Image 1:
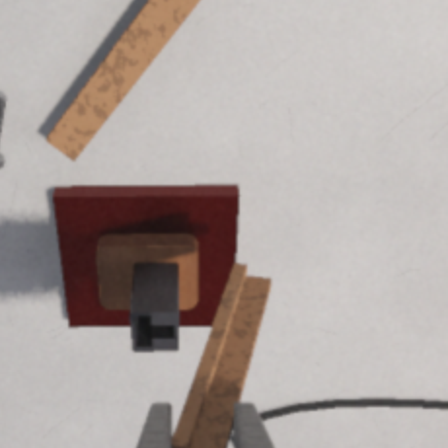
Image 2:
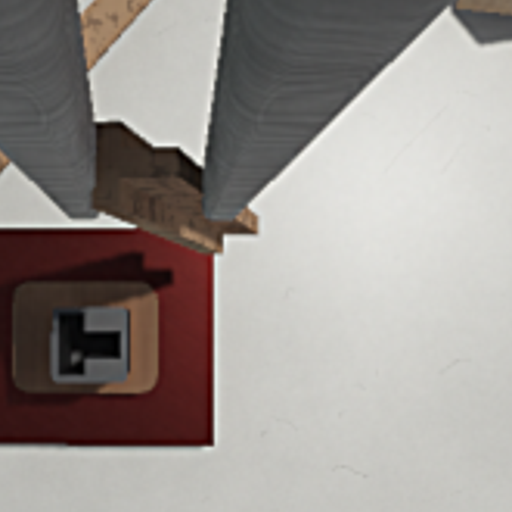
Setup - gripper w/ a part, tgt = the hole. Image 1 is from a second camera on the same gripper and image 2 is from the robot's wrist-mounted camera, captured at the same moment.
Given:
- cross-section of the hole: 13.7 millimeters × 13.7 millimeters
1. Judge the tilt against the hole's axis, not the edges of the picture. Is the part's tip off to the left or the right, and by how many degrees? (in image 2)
The right, 14°
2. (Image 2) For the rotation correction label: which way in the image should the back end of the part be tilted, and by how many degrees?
Right, 14°
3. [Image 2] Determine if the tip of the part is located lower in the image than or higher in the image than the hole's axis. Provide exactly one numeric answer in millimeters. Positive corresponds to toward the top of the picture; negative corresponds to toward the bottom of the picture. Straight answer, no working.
+26.0
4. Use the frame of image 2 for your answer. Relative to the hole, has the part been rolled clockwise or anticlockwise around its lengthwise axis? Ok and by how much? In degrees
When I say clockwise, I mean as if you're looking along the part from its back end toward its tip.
0 deg
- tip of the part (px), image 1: (252, 281)
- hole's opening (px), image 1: (155, 332)
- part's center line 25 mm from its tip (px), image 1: (238, 325)
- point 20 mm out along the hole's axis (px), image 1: (153, 369)
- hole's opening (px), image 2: (89, 344)
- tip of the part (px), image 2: (232, 226)
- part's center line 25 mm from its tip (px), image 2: (212, 213)
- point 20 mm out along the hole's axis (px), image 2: (82, 347)
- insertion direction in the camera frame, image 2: [0.00, 0.08, 1.00]
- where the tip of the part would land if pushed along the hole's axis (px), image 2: (229, 230)
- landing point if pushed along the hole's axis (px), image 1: (250, 268)
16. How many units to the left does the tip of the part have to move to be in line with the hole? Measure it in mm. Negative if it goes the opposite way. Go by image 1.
+33.3
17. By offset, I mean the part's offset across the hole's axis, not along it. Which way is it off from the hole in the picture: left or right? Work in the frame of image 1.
Right
